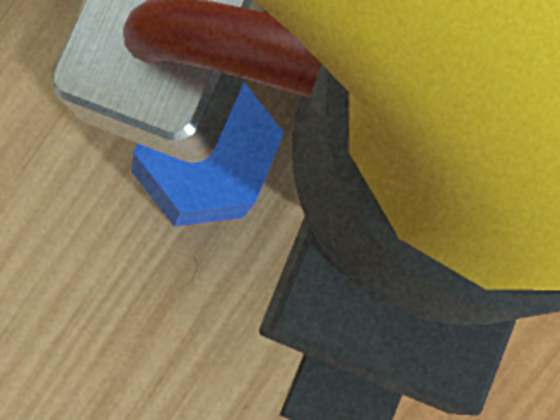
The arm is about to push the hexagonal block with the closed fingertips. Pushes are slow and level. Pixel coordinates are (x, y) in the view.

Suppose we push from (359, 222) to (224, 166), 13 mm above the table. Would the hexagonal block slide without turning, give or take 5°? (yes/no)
yes
